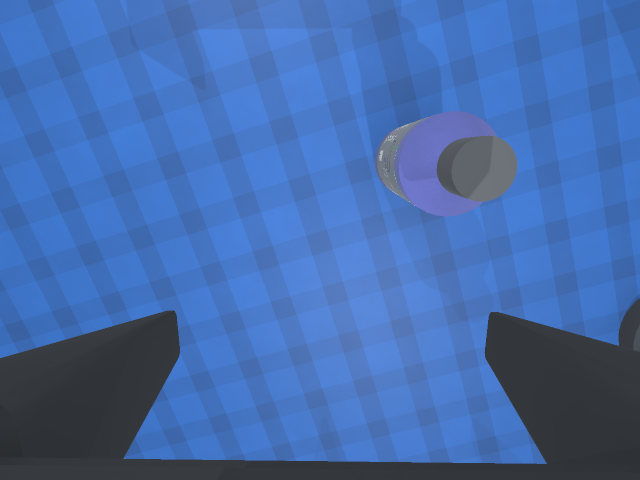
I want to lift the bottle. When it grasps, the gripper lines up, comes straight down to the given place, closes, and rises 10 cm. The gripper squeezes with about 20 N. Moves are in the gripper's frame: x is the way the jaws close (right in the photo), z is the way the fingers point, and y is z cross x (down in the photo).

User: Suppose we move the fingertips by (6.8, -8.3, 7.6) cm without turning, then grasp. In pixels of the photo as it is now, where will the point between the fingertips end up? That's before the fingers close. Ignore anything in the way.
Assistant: (471, 99)

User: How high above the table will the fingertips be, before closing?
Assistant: 12.4 cm

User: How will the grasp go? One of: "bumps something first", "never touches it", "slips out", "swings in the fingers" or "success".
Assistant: never touches it
